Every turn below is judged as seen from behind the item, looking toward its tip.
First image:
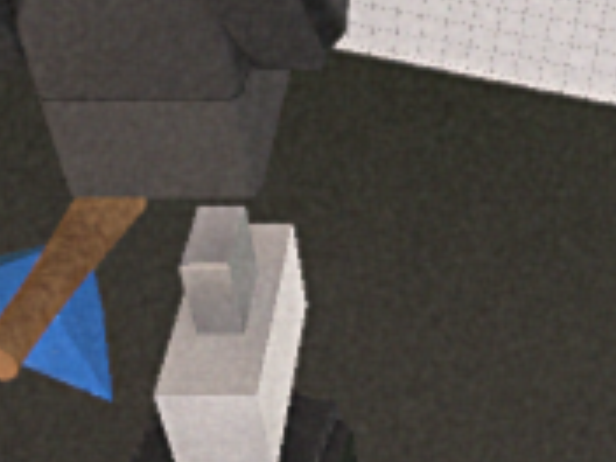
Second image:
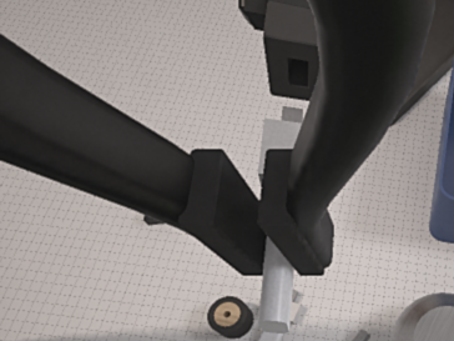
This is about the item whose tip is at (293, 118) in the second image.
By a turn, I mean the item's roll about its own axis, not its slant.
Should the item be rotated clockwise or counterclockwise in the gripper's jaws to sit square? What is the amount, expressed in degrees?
13.1° counterclockwise
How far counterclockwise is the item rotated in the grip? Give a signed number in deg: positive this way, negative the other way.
-13.1
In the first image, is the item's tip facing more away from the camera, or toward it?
toward
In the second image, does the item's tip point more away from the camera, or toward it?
away
